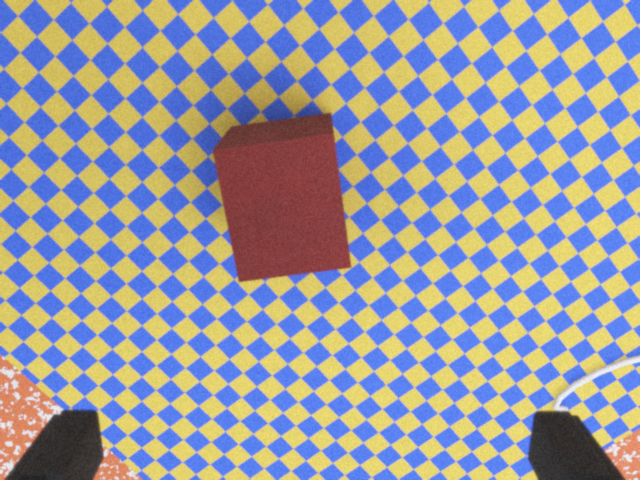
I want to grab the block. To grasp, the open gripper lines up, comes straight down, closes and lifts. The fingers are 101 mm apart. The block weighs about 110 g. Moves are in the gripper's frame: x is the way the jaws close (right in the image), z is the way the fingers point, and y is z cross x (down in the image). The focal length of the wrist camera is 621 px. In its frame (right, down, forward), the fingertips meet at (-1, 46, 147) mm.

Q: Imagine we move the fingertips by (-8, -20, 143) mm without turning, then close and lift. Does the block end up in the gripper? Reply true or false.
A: true
